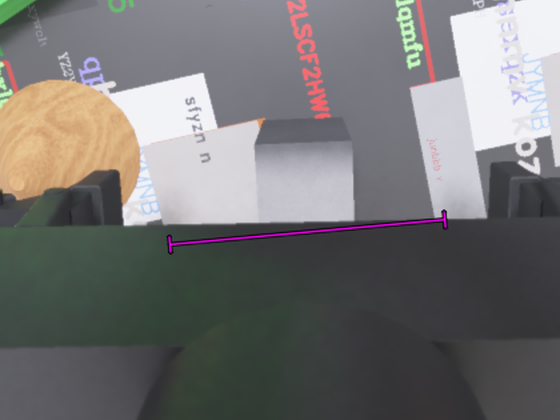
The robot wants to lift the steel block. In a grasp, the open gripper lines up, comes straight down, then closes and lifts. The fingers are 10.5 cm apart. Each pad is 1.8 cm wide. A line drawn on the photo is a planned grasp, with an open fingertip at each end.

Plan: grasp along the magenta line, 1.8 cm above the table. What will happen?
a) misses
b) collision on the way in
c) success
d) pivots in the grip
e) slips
c
